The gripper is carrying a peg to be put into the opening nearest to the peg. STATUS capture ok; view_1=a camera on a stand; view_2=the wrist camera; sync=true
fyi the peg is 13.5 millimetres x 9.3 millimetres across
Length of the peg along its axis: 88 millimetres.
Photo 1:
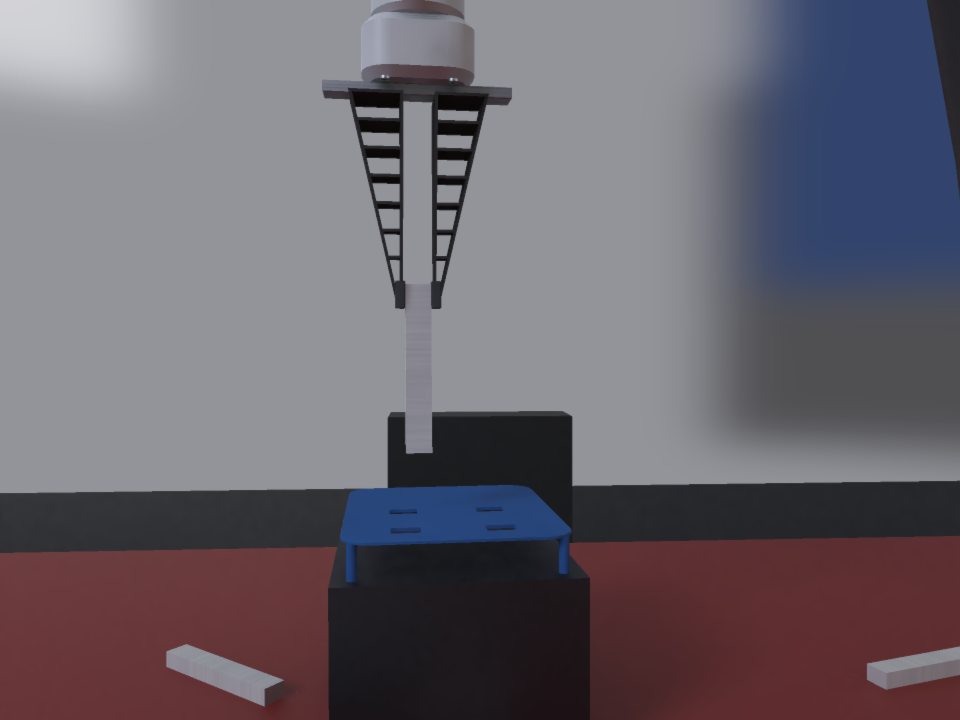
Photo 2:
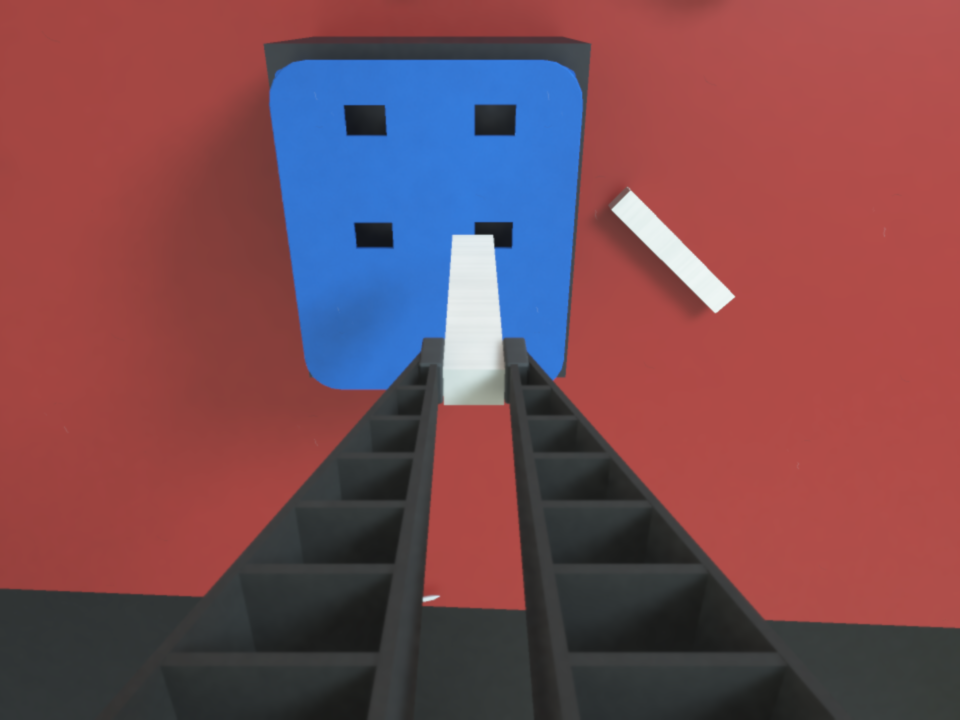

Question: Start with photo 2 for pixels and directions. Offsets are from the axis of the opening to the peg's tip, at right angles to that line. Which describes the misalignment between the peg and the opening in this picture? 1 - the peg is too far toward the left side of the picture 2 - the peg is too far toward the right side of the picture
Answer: 1
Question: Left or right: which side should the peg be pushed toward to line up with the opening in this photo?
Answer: right
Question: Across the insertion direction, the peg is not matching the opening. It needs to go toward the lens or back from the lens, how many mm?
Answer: Back from the lens, 6.1 mm.
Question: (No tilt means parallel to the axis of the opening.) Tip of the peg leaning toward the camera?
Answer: Yes
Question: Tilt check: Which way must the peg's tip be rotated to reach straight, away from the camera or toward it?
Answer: The tip must be rotated 2° away from the camera.
